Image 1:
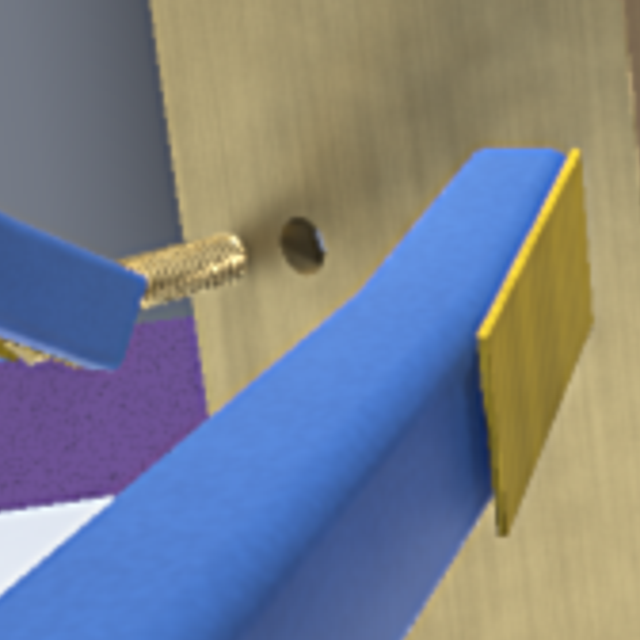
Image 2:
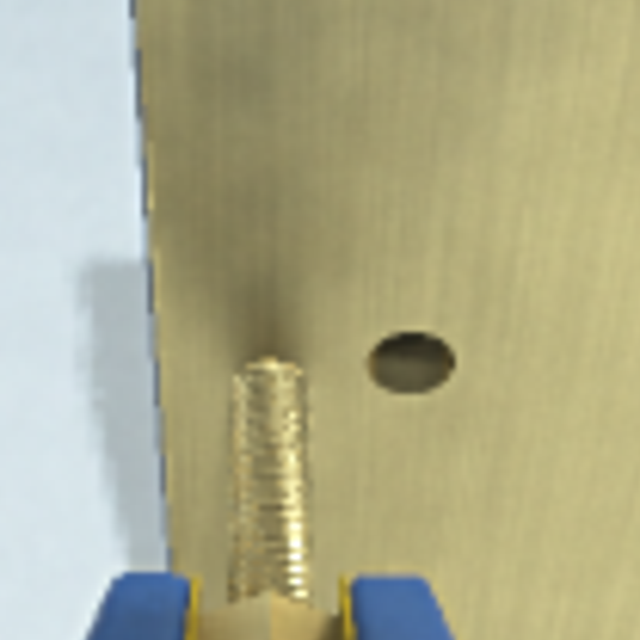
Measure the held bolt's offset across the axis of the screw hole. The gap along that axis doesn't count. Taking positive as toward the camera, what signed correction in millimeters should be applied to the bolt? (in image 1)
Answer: +14 mm
